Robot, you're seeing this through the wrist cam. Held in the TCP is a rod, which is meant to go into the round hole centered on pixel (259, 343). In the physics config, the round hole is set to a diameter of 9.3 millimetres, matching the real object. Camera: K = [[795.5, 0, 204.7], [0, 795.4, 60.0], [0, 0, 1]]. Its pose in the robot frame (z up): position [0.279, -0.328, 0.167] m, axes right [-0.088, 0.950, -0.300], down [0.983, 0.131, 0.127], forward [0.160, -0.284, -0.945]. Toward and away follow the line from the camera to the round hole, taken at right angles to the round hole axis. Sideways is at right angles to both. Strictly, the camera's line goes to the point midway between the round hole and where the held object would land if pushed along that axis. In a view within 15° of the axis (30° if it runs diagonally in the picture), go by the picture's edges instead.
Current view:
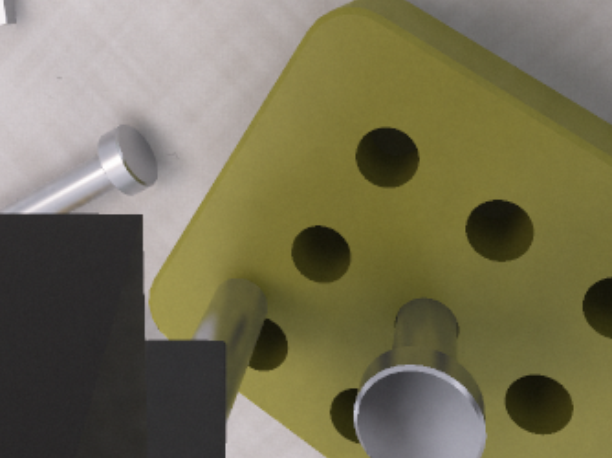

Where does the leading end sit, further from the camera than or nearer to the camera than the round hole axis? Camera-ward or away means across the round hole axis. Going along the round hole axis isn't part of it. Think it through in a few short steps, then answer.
Leading end at (240, 303), round hole at (259, 343)
Gap along the axis ≈ 1.5 mm
Pushed straight in, it lands at (242, 299)
Its miss has a component of 28.0 px nearer to the camera
Scale that way ≈ 5.58 px/mm
Offset = 28.0 / 5.58 = 5.0 mm
Final answer: nearer

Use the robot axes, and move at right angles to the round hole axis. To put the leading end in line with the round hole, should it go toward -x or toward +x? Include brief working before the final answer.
Move to the right ≈ 5.7 mm, along [0.36, 0.93, 0.00]
Move further from the camera ≈ 5.0 mm, along [0.93, -0.36, 0.00]
x: 5.7 × 0.36 + 5.0 × 0.93 = 6.7 mm
Final answer: +x

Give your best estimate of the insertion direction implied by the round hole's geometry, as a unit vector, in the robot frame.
[0.00, 0.00, -1.00]

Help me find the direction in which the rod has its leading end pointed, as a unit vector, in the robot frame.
[-0.06, -0.05, -1.00]

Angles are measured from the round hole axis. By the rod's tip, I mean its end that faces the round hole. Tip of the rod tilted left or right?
Left

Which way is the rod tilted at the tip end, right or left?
Left

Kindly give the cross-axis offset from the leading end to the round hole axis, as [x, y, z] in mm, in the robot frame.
[6.7, 3.5, 0.0]

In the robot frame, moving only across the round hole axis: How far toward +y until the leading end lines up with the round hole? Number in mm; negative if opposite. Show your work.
Move to the right ≈ 5.7 mm, along [0.36, 0.93, 0.00]
Move further from the camera ≈ 5.0 mm, along [0.93, -0.36, 0.00]
y: 5.7 × 0.93 + 5.0 × -0.36 = 3.5 mm
Final answer: 3.5

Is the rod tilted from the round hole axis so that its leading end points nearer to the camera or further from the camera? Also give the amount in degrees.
nearer, 2°

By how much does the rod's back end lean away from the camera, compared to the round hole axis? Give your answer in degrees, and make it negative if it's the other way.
2
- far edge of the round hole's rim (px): (247, 365)
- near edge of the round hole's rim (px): (272, 321)
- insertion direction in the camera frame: [0.30, -0.13, 0.95]
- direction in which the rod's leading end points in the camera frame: [0.26, -0.20, 0.95]
